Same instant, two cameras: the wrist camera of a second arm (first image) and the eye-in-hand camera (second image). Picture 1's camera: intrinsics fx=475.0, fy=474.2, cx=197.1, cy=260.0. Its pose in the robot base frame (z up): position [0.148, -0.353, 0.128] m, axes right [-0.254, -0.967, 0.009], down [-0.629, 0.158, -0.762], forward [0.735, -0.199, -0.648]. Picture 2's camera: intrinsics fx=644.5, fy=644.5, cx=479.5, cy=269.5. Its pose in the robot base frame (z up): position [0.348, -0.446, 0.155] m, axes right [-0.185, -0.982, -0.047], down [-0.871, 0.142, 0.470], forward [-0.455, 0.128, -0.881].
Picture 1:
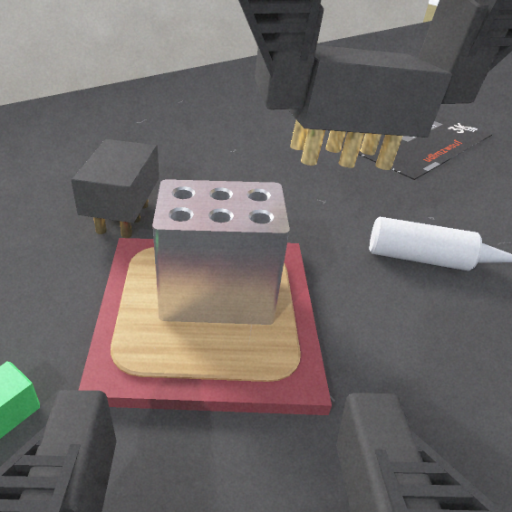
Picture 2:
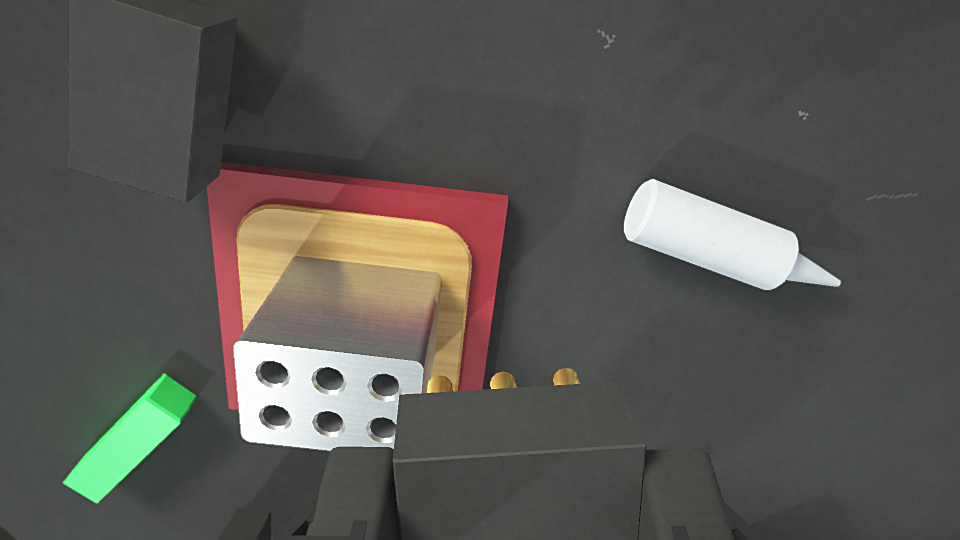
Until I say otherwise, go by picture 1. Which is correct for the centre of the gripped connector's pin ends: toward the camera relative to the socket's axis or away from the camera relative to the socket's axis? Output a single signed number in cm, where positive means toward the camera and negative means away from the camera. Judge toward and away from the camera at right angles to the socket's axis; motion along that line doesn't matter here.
-1.87
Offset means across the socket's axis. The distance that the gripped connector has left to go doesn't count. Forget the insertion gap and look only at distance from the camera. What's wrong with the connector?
Too far from the camera.
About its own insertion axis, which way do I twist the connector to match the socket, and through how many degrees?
Clockwise, through 7.9 degrees.
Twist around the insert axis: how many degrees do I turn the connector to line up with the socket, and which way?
7.9°, clockwise
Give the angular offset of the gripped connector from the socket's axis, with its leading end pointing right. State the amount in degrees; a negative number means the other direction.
-4.2
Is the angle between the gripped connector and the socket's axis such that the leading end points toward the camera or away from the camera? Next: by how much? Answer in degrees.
7.6° toward
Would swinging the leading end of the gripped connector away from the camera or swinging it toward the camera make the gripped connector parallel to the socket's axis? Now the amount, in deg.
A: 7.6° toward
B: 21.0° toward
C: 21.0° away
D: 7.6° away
D
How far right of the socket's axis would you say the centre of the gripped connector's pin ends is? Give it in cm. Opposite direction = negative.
3.42
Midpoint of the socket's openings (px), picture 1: (220, 204)
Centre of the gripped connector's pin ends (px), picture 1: (339, 157)
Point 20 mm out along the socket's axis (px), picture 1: (223, 144)
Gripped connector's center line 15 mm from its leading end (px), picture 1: (353, 109)
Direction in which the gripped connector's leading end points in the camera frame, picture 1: [-0.11, 0.83, 0.55]
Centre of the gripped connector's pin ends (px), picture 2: (503, 409)
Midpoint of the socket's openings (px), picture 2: (329, 403)
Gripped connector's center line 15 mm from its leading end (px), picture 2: (511, 458)
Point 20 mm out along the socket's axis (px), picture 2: (302, 471)
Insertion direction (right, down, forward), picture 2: [0.05, -0.47, 0.88]
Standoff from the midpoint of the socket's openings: 1.05 cm
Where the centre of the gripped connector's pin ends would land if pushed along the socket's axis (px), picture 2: (504, 375)
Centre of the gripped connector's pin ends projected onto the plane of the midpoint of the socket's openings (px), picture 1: (332, 185)
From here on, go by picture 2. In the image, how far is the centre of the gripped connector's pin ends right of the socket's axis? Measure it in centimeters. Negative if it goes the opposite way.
3.52
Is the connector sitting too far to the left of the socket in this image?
No
